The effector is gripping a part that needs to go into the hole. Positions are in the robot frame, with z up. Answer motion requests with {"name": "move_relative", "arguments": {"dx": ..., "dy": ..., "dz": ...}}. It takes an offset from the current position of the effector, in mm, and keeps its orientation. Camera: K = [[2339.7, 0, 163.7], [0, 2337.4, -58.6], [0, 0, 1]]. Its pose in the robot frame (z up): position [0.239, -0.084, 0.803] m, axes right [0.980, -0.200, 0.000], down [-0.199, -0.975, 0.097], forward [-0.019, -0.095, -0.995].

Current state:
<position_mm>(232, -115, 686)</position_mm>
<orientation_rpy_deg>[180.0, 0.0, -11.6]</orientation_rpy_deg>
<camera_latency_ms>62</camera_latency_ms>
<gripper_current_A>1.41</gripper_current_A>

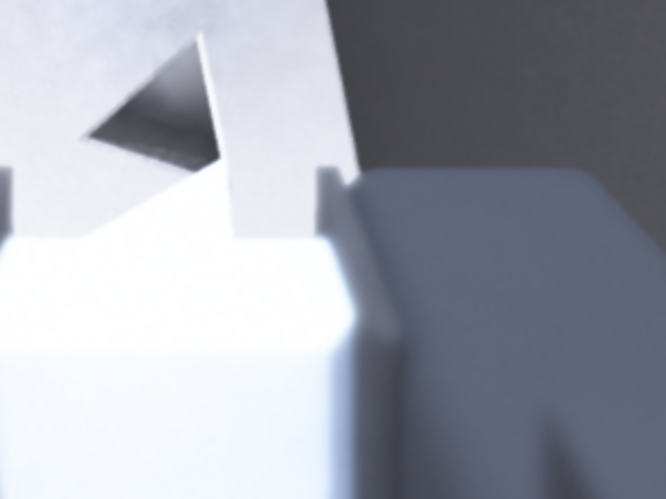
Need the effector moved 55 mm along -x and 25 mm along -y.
{"name": "move_relative", "arguments": {"dx": -55, "dy": -25, "dz": 0}}
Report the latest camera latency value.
62 ms
